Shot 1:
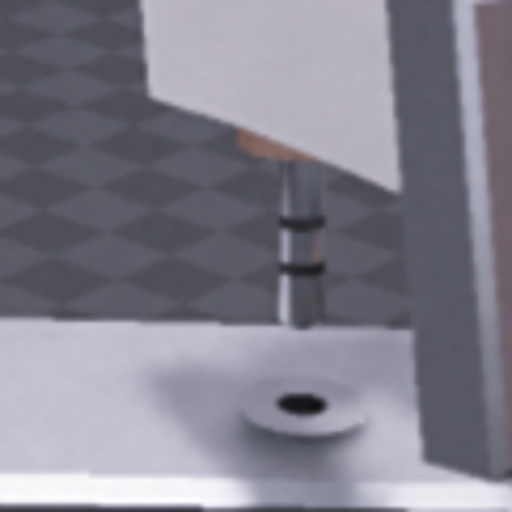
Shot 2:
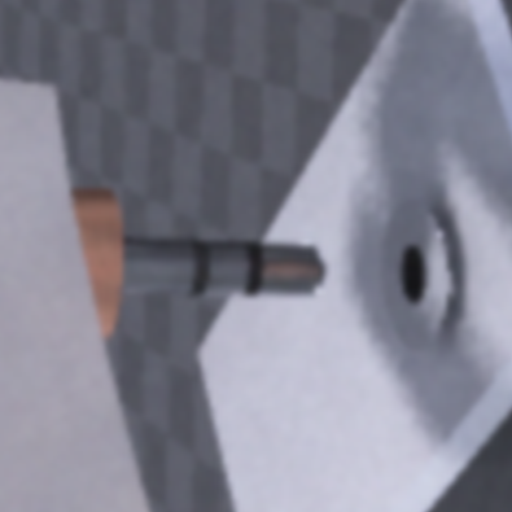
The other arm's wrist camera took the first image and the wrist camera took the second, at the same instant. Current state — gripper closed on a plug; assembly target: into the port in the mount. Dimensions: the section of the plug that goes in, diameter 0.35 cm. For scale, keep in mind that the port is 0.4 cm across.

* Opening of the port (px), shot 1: (302, 405)
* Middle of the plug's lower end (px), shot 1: (302, 324)
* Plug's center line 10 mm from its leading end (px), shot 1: (301, 195)
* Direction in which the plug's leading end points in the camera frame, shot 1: [0.00, 0.99, 0.17]
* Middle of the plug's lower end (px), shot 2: (319, 271)
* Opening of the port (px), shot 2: (414, 274)
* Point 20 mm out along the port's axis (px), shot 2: (120, 286)
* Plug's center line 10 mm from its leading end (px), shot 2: (167, 266)
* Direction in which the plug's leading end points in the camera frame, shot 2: [0.99, 0.04, 0.15]
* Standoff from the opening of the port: 6.3 mm
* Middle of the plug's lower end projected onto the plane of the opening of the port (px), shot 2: (409, 267)
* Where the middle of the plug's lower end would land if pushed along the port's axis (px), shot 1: (297, 401)
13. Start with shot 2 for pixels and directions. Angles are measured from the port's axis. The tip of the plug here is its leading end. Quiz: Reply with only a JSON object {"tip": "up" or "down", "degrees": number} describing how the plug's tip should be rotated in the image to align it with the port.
{"tip": "up", "degrees": 4}
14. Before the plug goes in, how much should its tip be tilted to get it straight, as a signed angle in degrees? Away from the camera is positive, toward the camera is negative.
+6°
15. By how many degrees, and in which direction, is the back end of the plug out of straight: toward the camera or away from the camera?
6°, away from the camera
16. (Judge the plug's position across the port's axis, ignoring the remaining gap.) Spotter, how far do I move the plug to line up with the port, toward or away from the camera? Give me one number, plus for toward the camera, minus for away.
+0.6 mm
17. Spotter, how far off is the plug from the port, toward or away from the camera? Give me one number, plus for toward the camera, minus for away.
-0.6 mm
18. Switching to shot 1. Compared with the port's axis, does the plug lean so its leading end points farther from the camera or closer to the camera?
Closer
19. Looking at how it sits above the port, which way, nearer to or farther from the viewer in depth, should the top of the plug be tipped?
Toward the viewer
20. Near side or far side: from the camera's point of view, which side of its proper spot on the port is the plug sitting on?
Far side
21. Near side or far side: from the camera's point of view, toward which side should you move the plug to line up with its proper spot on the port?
Near side
